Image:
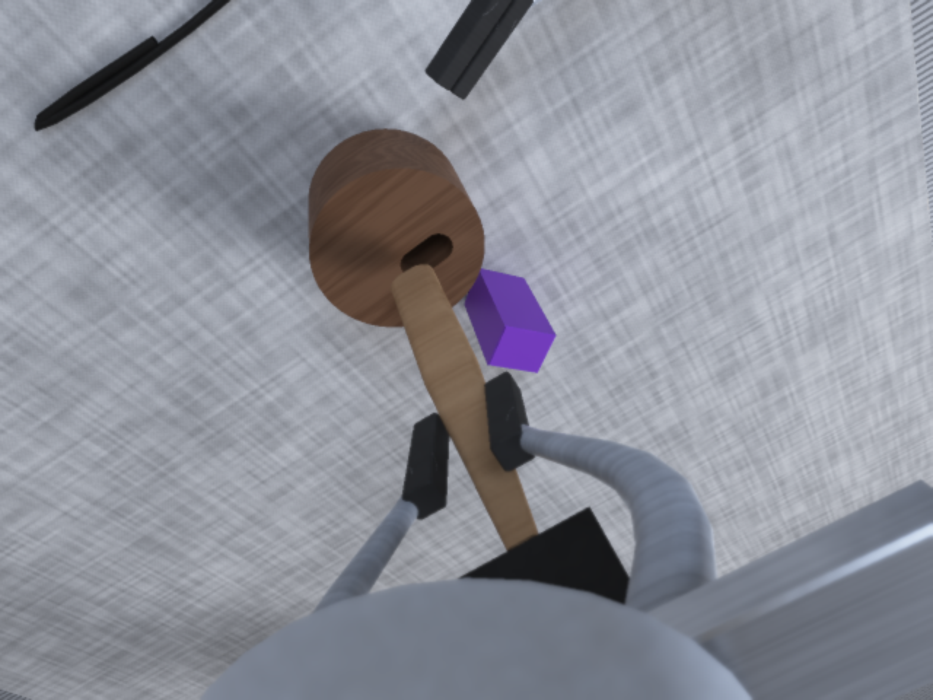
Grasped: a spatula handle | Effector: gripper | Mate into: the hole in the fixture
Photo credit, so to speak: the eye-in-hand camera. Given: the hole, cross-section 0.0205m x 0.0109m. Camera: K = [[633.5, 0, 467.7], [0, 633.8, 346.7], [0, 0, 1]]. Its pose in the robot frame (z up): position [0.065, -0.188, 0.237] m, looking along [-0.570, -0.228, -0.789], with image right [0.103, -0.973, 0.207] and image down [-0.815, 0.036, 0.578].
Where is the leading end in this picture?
(409, 274)
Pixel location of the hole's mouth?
(426, 256)
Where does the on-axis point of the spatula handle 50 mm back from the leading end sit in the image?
(444, 355)
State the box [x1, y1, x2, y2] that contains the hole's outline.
[400, 233, 453, 277]
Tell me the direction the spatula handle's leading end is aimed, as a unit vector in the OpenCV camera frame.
[-0.27, -0.55, 0.79]
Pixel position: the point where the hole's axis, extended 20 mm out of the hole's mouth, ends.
(436, 284)
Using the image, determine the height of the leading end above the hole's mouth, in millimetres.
5.6 mm
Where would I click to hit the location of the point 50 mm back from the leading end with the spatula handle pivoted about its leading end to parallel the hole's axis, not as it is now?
(433, 361)
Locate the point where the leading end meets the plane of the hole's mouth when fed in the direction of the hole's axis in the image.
(407, 266)
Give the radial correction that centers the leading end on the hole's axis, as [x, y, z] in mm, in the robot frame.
[4.2, -6.5, 0.0]
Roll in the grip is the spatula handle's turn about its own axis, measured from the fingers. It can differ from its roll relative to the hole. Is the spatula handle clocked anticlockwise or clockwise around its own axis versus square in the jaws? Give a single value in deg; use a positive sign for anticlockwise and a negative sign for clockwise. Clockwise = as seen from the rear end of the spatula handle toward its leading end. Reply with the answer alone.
-4
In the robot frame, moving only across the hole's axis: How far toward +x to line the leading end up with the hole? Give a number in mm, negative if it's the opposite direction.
4.2
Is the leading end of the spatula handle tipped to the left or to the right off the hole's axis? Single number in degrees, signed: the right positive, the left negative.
-4
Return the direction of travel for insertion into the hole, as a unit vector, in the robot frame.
[0.00, 0.00, -1.00]
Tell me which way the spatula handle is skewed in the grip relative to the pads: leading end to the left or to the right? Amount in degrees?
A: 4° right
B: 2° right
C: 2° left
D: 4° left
D
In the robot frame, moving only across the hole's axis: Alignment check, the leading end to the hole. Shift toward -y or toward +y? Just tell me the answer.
-y
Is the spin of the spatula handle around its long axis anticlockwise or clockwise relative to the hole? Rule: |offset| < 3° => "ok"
Clockwise
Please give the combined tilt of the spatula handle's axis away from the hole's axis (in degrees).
4°
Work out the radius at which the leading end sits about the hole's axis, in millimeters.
7.7 mm
